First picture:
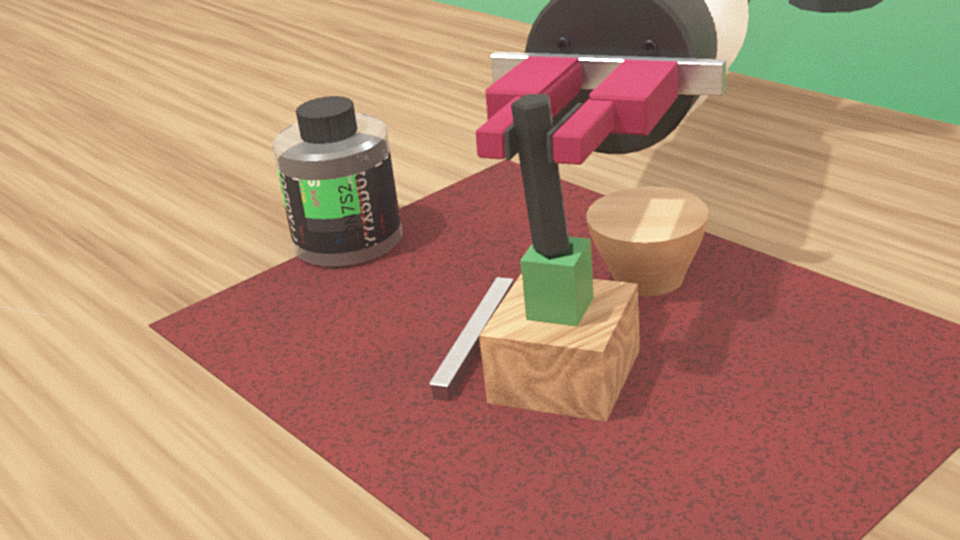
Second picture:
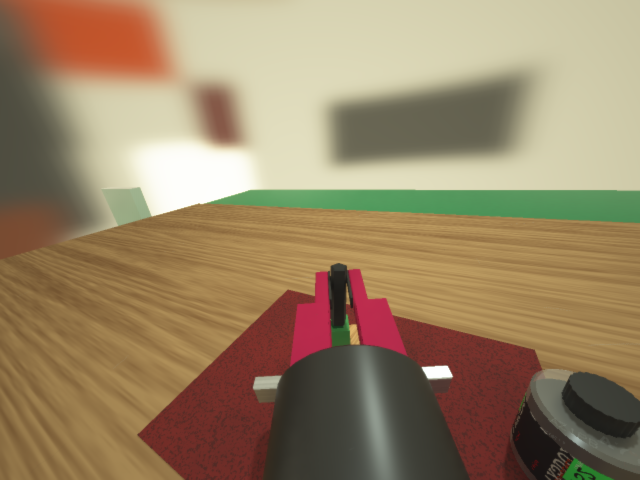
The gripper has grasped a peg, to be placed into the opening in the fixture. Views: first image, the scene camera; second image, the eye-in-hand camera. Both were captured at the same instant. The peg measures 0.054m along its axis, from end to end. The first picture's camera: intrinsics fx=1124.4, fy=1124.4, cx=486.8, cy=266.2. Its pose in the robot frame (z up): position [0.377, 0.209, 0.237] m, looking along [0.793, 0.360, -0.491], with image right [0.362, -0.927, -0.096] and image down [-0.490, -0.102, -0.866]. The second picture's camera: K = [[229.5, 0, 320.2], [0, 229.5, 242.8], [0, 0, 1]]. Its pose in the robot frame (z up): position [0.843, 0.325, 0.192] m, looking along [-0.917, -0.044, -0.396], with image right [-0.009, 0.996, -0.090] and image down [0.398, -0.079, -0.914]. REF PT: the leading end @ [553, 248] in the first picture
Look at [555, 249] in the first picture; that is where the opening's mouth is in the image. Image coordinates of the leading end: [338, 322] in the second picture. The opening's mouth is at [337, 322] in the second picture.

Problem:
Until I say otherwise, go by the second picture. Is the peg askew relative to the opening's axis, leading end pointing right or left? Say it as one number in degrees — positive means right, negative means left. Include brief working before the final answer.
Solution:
Leading end at [338, 322]
50 mm back along its center line: [338, 270]
If it were straight, that would be at [334, 271]
The difference has a component of 4.3 px right
At about 1.31 px/mm, that's 4.3 / 1.31 = 3.3 mm
Its back end leans asin(3.3 / 50) = 4° that way, so its leading end points left
Answer: -4
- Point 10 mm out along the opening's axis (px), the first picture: [553, 223]
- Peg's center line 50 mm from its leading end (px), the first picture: [532, 110]
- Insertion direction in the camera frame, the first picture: [0.10, 0.87, 0.49]
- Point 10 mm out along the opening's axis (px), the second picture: [336, 313]
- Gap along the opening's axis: 0.5 mm
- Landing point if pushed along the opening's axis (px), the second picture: [338, 322]
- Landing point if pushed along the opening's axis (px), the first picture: [553, 250]
